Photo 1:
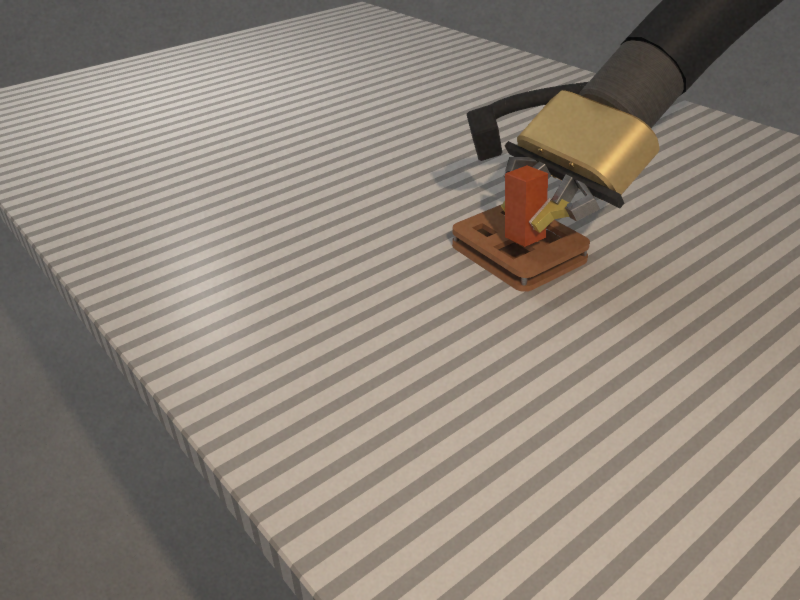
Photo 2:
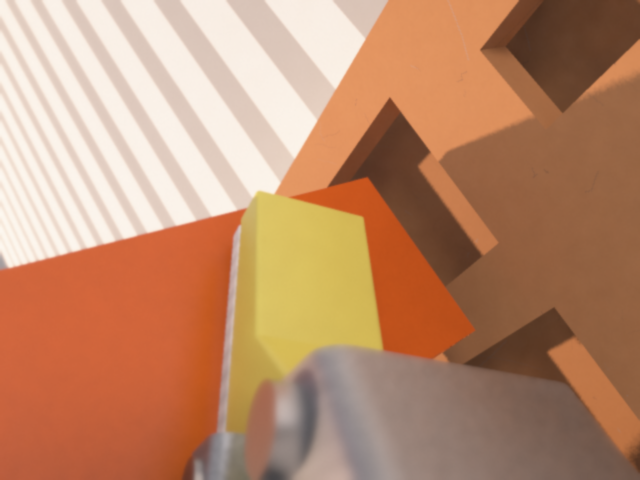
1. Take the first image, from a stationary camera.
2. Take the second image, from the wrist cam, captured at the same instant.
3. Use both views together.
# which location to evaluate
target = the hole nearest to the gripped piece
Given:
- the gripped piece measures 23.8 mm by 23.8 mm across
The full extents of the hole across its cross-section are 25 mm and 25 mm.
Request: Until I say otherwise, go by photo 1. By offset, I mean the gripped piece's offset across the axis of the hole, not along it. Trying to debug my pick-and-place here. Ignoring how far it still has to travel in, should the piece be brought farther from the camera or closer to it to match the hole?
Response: Closer

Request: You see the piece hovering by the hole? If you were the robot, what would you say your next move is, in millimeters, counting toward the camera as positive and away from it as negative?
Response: +3.2 mm

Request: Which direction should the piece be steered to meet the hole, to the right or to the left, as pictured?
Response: It should be steered to the left.

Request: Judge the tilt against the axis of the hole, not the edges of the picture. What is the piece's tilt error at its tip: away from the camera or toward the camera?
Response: The tip is off by 4° toward the camera.

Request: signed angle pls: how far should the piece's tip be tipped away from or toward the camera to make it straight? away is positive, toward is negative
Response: +4°

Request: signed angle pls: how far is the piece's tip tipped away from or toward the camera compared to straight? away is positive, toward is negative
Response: -4°

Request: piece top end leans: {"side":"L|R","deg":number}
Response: {"side":"L","deg":3}

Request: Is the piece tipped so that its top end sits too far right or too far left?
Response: left

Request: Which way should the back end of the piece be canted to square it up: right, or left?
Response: It should be canted right.
